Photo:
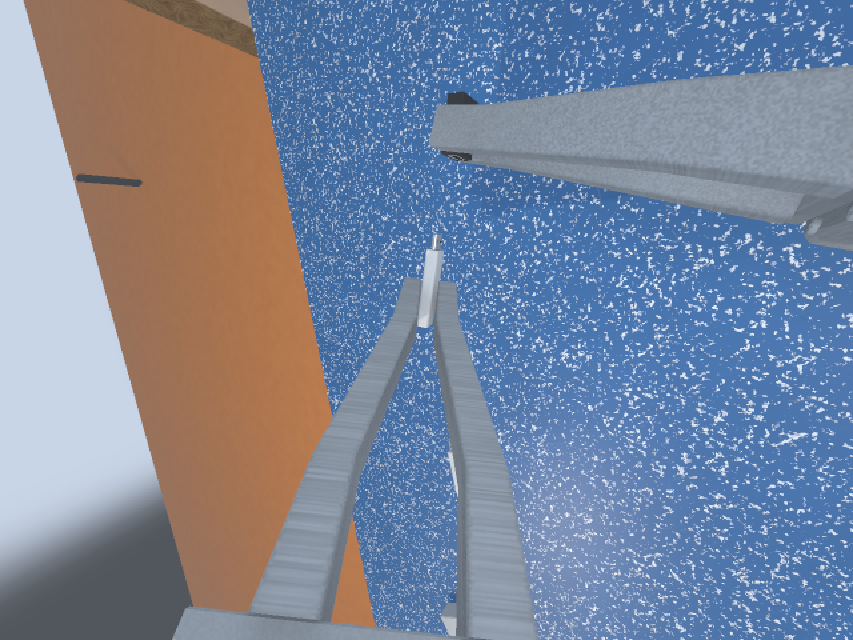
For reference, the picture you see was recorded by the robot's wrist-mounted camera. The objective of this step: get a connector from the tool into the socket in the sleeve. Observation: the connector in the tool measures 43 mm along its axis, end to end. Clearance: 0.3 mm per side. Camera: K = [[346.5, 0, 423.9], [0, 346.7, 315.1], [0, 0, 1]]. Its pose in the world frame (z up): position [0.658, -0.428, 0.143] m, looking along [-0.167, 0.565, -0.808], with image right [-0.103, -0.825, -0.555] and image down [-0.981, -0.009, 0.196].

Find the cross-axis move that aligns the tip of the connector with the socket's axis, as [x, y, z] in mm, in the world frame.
[-0.6, -0.2, -7.2]
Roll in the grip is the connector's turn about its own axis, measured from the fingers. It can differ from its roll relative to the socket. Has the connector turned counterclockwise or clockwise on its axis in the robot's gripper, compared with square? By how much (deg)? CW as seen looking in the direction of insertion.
Can't tell exactly from this view: somewhere between 1 degree clockwise and 34 degrees counterclockwise. A closer look or another angle would help.
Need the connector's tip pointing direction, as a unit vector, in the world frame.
[0.97, -0.25, -0.06]
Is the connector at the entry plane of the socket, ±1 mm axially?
no
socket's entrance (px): (456, 157)
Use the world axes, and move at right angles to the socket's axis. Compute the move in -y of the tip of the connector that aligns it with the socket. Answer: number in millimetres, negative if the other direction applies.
+0.2
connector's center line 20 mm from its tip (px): (431, 277)
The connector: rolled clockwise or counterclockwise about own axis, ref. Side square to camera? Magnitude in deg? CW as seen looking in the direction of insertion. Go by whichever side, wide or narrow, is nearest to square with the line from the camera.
Hard to tell from this view: probably between 8 degrees clockwise and 27 degrees counterclockwise. I'd look again from closer, or from another side.
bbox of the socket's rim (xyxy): [449, 154, 463, 159]
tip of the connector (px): (437, 234)
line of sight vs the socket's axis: 78 degrees
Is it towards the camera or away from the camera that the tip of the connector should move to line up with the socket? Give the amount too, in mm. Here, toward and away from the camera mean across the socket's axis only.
Hard to tell from this view: probably between 3.0 mm towards and 9.0 mm away. A closer look or another angle would help.
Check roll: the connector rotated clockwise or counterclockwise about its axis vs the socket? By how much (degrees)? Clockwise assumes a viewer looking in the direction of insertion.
Unclear from this view: probably between 34 degrees clockwise and 0 degrees. I'd look again from closer, or from another side.
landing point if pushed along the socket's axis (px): (447, 153)
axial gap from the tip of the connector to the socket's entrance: 34.5 mm
